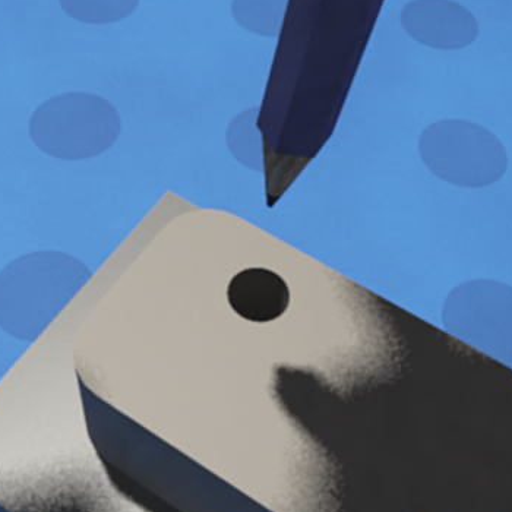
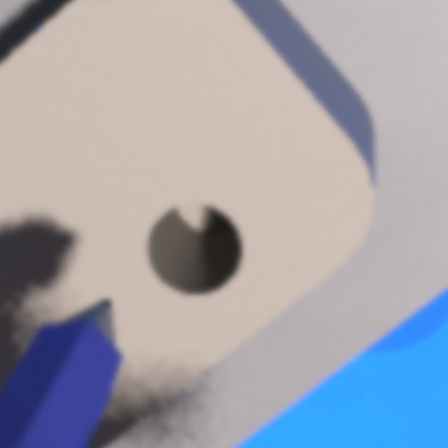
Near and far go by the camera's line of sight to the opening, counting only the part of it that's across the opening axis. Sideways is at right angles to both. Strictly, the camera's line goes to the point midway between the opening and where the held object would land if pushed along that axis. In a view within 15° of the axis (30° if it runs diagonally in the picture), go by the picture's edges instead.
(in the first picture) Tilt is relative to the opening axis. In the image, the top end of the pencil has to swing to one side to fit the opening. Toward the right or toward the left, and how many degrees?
Toward the left, 4.1°
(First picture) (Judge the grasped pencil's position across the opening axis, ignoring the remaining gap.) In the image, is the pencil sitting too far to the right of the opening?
No
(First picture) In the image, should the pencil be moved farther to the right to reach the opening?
Yes
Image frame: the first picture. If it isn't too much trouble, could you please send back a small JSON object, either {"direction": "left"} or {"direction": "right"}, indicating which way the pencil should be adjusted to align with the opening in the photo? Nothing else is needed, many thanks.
{"direction": "right"}
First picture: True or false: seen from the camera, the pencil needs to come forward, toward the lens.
False
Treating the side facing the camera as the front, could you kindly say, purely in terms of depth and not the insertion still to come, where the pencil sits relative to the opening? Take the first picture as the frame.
In front of it
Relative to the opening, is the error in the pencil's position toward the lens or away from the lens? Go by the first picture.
Toward the lens
